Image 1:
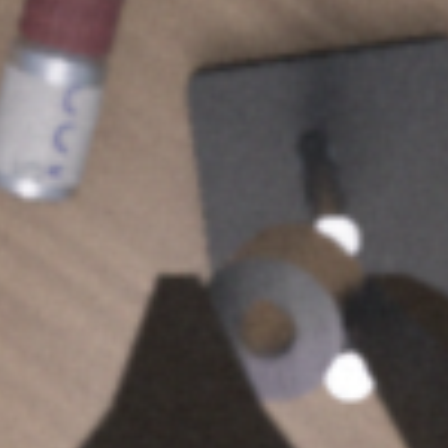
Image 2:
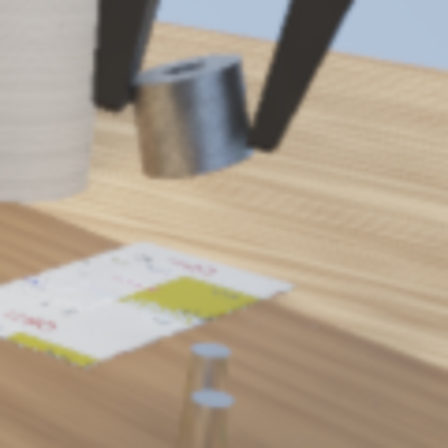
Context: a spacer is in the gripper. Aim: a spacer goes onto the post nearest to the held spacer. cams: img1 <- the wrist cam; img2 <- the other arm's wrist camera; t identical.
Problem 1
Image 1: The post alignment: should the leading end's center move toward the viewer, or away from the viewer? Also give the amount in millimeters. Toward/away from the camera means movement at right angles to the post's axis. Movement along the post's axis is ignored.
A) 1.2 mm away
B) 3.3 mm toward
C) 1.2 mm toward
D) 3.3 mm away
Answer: D
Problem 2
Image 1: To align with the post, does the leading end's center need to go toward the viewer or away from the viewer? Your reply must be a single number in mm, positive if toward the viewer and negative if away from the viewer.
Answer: -3.3
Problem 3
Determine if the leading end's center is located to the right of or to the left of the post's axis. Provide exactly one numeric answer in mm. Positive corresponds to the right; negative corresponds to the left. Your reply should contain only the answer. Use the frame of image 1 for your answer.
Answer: -6.1
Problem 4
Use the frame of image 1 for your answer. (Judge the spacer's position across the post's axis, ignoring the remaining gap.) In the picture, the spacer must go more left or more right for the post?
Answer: More right
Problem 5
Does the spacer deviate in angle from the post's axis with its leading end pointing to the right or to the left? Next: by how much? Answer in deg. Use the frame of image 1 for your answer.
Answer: right, 16°
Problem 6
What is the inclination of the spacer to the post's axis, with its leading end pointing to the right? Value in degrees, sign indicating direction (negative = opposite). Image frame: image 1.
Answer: 16
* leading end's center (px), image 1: (297, 289)
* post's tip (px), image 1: (334, 239)
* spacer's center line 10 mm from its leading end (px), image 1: (277, 315)
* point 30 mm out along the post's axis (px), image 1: (349, 305)
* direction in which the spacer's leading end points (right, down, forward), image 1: [0.42, -0.26, 0.87]
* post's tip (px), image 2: (210, 350)
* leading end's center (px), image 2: (198, 163)
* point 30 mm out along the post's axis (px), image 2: (237, 174)
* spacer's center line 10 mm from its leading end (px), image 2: (189, 102)
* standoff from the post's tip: 30.6 mm
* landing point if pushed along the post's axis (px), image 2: (173, 340)
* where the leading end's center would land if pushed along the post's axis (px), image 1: (290, 225)
